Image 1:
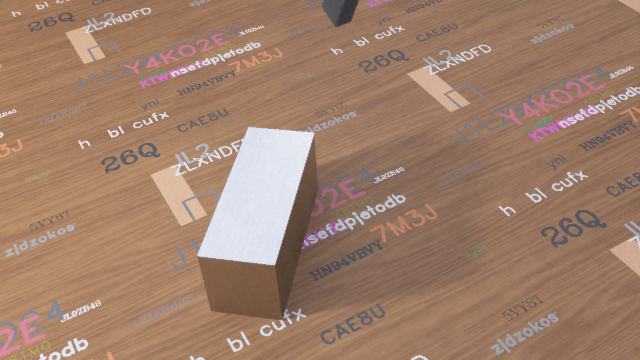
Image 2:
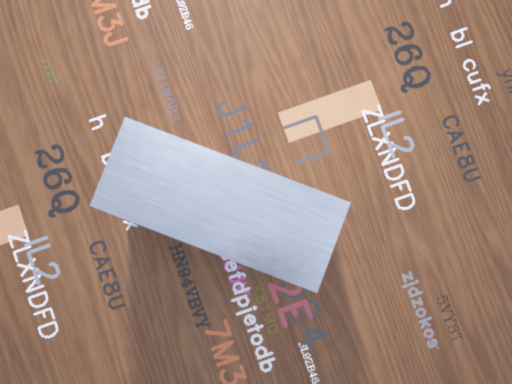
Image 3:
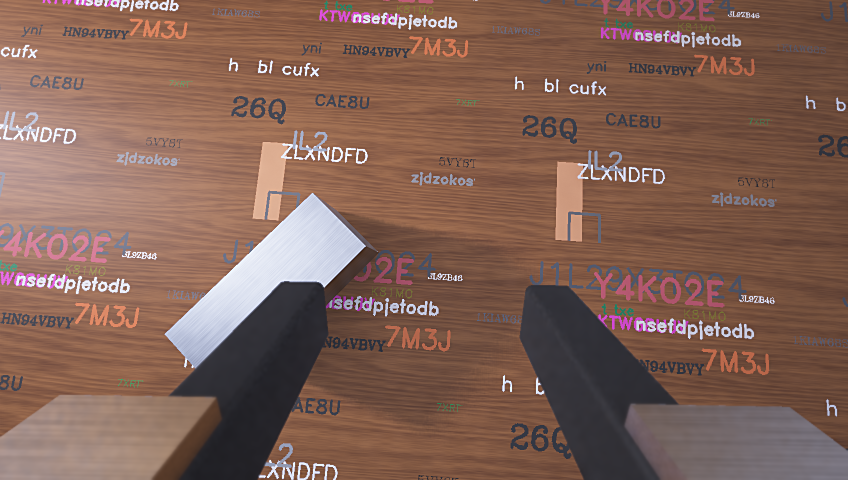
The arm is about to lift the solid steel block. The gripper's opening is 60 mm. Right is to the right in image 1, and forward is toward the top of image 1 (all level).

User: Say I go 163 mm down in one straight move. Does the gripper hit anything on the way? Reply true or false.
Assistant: false
